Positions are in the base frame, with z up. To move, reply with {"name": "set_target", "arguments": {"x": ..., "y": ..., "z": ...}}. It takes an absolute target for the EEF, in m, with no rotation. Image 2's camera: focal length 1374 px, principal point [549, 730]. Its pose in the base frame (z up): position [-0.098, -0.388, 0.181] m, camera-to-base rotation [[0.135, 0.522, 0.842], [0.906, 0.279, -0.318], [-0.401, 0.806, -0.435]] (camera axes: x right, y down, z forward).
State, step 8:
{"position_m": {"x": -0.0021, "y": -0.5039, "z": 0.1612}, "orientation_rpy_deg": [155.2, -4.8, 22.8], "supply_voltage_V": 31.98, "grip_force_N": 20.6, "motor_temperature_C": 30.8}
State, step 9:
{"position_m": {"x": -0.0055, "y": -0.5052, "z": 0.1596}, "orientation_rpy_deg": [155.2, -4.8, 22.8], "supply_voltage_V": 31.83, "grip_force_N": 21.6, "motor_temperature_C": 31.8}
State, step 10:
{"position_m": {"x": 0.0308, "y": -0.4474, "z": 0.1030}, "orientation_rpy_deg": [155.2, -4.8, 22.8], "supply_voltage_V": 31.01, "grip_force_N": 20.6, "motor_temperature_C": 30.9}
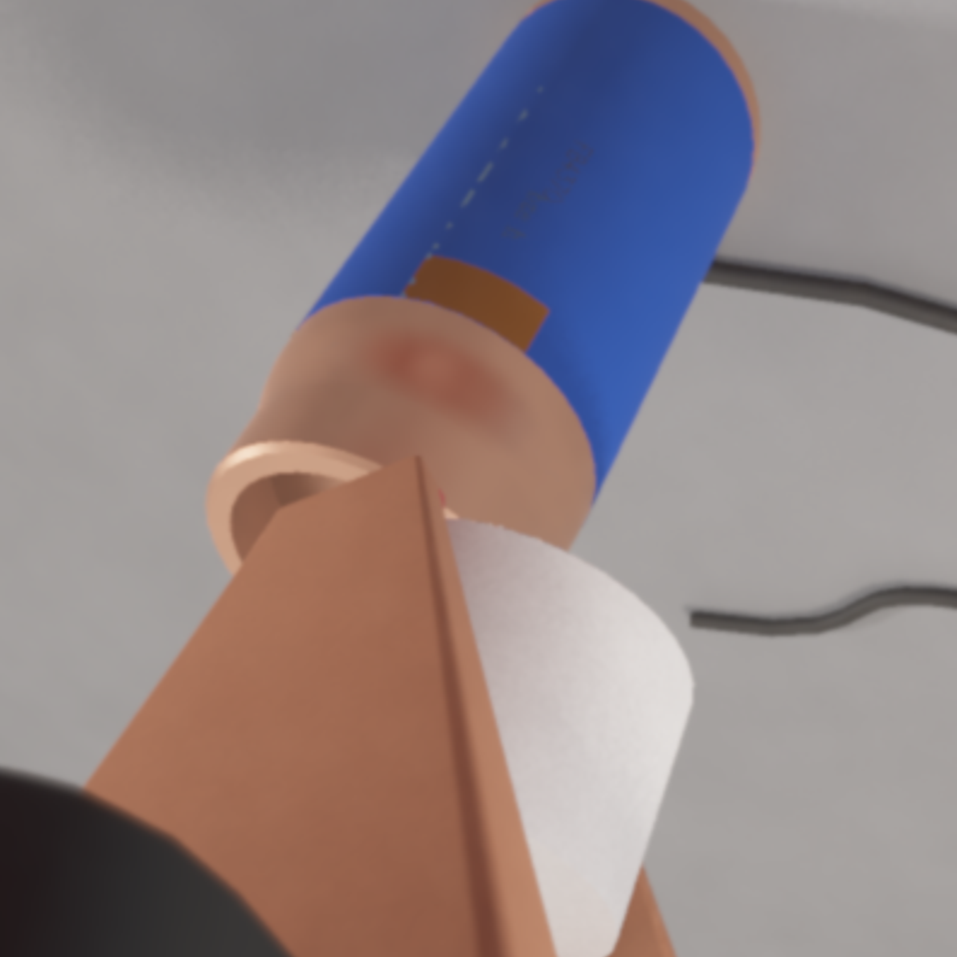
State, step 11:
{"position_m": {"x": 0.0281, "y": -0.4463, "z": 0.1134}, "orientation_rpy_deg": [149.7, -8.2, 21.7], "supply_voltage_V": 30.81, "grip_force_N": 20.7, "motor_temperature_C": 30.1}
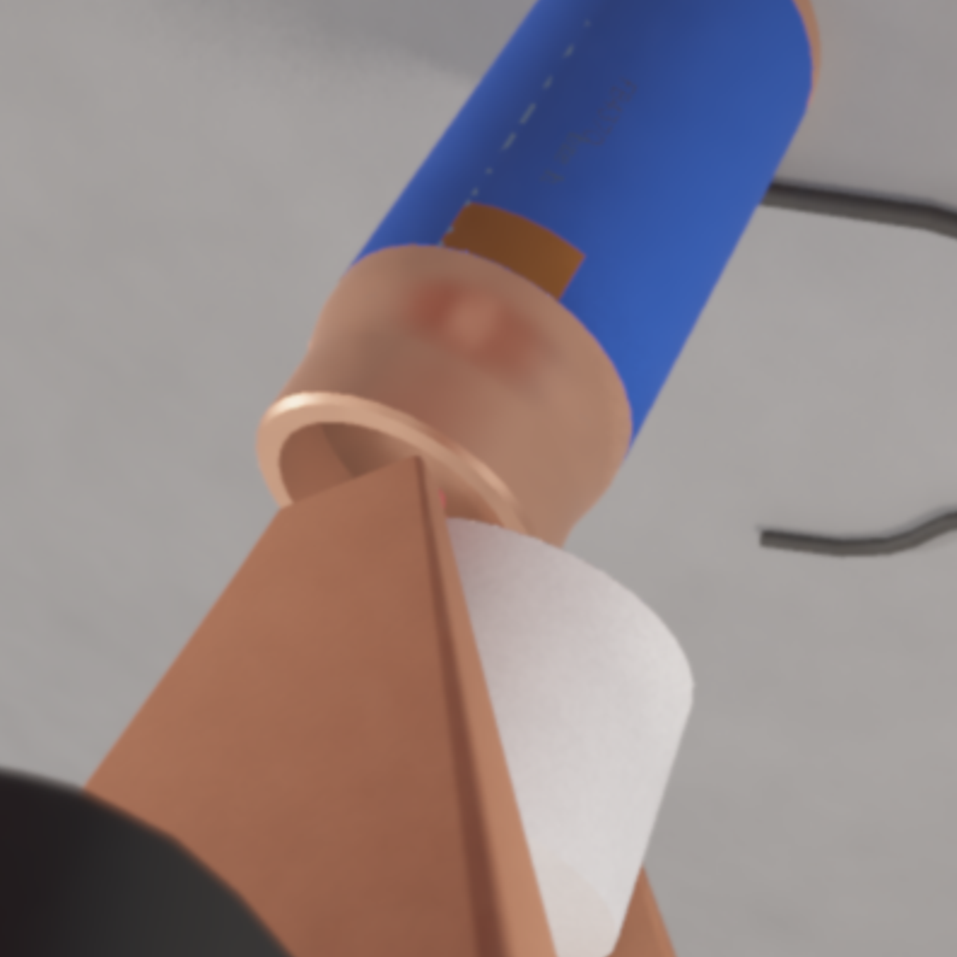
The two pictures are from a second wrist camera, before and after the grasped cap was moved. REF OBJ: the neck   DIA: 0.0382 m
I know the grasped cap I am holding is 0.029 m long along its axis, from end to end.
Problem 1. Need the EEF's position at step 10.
{"x": 0.0308, "y": -0.4474, "z": 0.1030}

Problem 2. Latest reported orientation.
[149.7, -8.2, 21.7]
